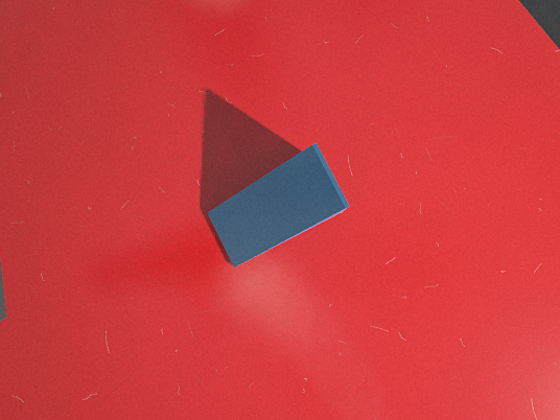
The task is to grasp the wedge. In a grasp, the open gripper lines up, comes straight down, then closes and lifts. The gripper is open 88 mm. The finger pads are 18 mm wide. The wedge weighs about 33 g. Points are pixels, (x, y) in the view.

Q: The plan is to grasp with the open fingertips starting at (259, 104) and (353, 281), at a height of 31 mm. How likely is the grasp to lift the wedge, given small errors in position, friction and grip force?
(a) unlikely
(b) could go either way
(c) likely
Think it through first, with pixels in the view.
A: Way in: clear.
The fingers overlap it by 3 mm from their tips.
Width at the pads: 30 mm
Once gripped, the pads press on it head-on.
Weight: about 33 g
Center of mass: (289, 202), 15 mm horizontally from the middle of where it's gripped
The pads can hold that.
Answer: c
